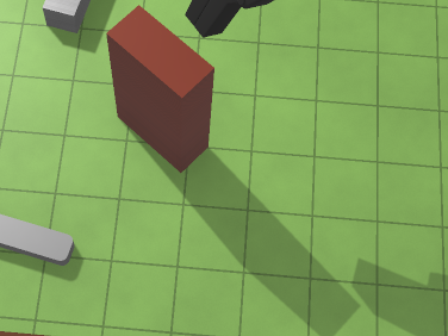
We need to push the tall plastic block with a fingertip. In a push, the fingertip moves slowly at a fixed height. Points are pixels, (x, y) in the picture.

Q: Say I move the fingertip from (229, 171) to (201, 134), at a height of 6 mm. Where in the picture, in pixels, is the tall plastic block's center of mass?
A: (161, 94)

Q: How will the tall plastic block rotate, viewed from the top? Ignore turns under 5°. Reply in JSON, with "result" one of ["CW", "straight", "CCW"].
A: {"result": "CCW"}
